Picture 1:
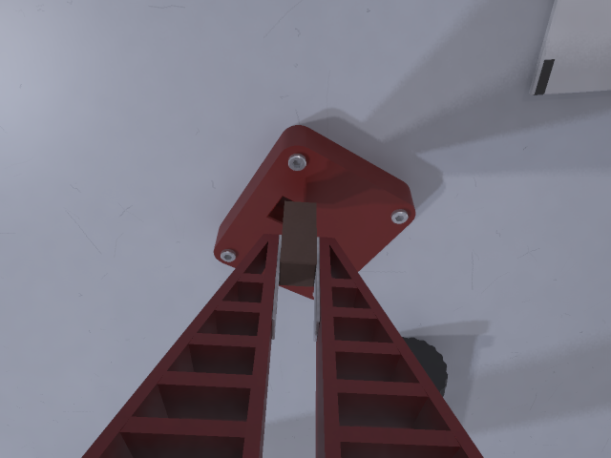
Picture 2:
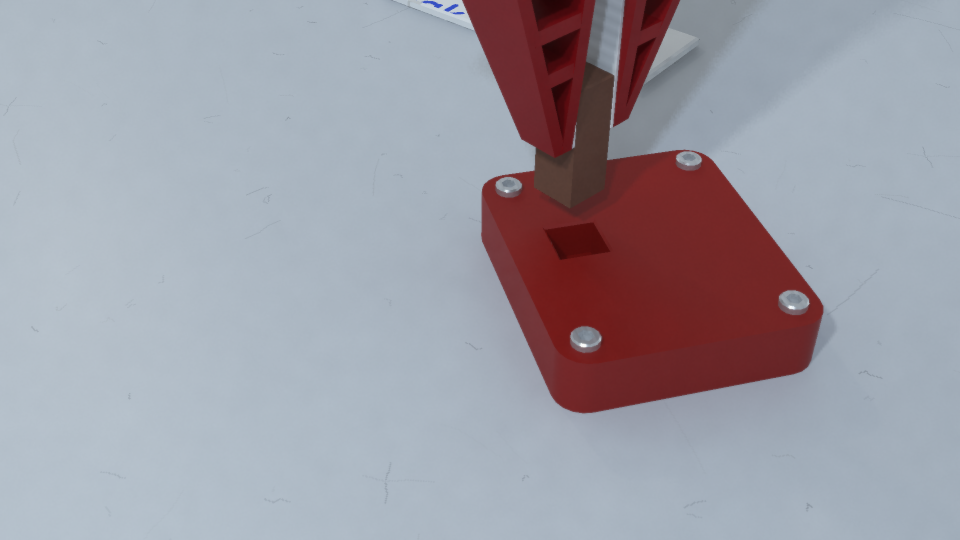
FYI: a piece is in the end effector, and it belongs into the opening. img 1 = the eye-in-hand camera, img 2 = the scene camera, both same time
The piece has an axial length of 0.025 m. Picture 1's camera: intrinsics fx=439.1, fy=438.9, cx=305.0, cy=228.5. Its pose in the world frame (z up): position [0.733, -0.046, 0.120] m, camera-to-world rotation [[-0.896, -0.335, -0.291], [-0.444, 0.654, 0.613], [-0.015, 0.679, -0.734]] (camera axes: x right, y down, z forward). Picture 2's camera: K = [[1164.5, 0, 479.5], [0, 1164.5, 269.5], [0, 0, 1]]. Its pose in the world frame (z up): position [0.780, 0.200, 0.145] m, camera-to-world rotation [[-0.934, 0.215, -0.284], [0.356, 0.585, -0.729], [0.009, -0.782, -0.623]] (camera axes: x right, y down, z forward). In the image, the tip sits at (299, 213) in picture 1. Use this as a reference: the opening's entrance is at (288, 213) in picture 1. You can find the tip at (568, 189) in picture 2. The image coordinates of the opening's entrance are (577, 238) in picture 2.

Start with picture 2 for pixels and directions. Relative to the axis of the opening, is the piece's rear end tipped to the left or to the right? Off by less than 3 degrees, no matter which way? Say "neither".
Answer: neither

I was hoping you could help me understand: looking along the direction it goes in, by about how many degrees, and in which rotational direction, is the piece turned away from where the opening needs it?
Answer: 28° counterclockwise

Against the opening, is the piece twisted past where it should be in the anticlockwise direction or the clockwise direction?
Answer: anticlockwise

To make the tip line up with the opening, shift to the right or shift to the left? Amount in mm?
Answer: Right, 2.3 mm

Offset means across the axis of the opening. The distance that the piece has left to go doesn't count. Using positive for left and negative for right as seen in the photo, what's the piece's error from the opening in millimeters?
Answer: +2.3 mm

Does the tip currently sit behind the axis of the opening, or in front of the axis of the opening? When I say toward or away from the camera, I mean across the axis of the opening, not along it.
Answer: Behind

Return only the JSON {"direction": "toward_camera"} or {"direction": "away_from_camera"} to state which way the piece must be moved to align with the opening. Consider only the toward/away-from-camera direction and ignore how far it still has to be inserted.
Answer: {"direction": "toward_camera"}
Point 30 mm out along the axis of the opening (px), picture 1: (283, 284)
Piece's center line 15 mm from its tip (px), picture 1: (298, 248)
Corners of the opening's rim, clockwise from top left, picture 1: (282, 197), (309, 209), (293, 228), (267, 216)
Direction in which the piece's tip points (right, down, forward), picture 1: [0.02, -0.68, 0.73]
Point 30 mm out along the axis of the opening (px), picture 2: (588, 101)
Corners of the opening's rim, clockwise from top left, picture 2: (545, 227), (593, 220), (610, 250), (561, 258)
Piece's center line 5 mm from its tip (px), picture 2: (570, 167)
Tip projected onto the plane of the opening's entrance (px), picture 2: (567, 217)
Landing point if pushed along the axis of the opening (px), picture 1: (300, 199)

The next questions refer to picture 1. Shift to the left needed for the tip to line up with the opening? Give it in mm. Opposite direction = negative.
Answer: 3.6
